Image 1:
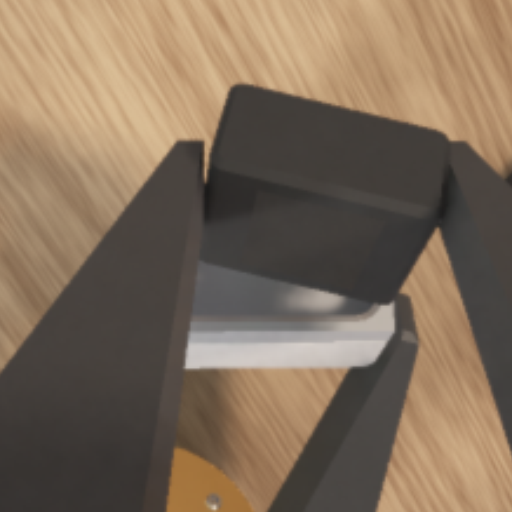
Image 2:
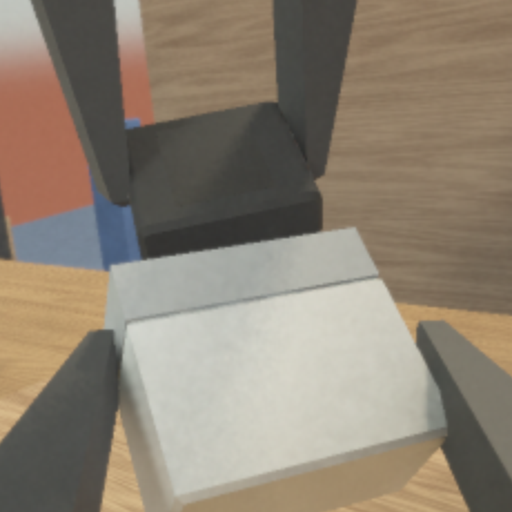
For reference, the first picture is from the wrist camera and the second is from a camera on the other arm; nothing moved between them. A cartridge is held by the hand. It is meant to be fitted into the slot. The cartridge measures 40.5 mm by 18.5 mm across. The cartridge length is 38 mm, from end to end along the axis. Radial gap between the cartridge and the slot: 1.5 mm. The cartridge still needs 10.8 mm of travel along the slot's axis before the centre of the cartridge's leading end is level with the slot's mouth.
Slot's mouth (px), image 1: (273, 262)
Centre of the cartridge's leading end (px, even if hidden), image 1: (300, 245)
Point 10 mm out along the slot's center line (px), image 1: (273, 248)
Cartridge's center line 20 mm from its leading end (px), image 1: (317, 196)
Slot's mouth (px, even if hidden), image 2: (226, 287)
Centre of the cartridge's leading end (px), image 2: (234, 243)
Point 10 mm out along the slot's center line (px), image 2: (211, 249)
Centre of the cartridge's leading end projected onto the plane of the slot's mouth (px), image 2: (250, 284)
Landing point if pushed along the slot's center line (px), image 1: (298, 260)
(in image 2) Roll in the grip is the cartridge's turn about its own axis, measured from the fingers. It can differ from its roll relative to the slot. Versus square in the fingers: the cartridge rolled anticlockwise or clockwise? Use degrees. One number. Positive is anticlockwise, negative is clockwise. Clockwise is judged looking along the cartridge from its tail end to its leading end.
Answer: -11
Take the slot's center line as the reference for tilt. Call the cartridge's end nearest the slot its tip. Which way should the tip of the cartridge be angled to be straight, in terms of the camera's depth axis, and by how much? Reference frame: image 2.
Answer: Away from the camera, 12°
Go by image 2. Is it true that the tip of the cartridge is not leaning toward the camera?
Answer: No
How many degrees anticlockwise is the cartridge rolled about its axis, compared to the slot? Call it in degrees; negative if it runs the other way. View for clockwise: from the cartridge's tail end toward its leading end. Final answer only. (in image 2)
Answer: -12
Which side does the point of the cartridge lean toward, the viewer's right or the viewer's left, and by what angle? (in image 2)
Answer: The viewer's left, 3°
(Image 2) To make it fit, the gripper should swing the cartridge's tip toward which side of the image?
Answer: Right
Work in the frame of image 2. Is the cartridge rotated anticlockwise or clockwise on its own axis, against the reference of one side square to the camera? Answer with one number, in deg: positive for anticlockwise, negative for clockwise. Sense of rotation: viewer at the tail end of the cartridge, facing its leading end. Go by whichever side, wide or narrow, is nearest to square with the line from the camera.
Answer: 9
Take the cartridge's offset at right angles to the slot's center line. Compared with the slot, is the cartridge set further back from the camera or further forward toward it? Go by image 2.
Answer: Further back
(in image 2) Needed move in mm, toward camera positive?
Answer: 2 mm
